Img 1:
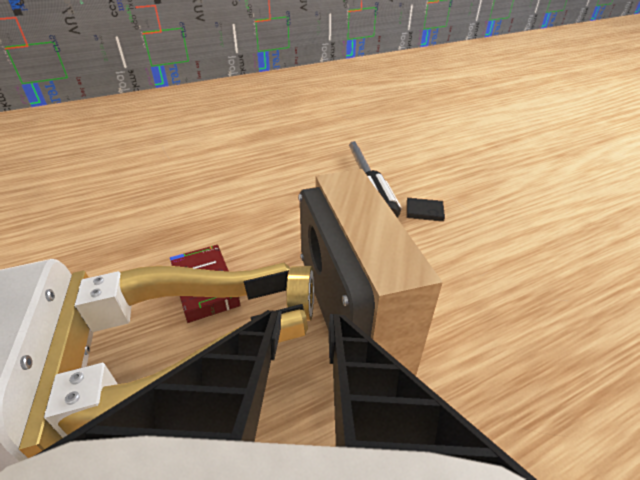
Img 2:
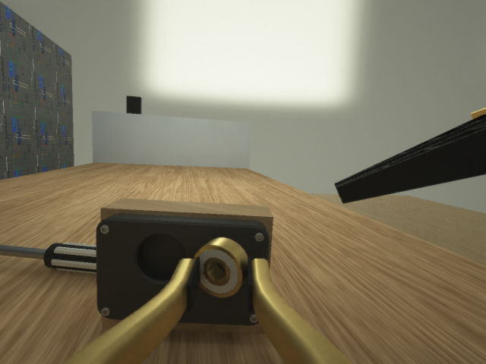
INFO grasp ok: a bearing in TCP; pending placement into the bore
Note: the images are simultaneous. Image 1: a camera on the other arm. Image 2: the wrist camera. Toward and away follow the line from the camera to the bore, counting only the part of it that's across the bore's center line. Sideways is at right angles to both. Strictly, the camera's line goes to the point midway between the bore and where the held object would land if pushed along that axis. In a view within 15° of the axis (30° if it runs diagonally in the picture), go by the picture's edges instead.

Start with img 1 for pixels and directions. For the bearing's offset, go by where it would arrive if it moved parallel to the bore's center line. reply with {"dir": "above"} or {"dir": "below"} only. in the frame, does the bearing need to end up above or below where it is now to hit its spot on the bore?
{"dir": "above"}
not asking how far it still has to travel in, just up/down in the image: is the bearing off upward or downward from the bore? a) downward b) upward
a
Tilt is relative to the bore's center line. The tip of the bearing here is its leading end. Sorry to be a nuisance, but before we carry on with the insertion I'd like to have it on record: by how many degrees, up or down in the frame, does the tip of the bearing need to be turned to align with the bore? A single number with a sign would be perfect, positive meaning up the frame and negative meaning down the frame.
+12°
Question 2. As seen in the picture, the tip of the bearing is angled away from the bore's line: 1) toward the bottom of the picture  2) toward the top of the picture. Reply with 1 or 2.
1
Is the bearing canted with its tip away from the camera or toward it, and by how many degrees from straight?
Tip toward the camera, 17°
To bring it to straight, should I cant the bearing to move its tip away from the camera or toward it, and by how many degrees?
Tip away from the camera, 17°
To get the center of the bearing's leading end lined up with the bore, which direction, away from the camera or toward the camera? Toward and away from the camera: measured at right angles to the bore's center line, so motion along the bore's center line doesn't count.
away
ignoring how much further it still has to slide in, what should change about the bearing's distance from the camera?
make it farther
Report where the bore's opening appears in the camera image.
(314, 249)
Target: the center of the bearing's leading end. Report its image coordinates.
(311, 293)
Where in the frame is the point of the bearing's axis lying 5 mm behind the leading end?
(300, 293)
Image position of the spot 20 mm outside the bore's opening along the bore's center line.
(276, 256)
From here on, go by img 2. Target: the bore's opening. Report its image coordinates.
(160, 259)
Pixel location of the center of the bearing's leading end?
(224, 262)
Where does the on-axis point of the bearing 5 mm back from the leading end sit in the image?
(220, 267)
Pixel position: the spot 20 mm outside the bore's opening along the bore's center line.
(146, 278)
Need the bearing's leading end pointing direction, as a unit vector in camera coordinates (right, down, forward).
[0.34, -0.16, 0.93]
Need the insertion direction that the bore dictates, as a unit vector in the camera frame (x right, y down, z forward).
[-0.01, -0.13, 0.99]
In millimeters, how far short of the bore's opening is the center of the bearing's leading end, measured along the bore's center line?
11 mm
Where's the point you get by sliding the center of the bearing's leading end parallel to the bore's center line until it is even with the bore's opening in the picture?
(226, 253)
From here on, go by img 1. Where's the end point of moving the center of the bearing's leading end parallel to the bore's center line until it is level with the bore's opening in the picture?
(334, 288)
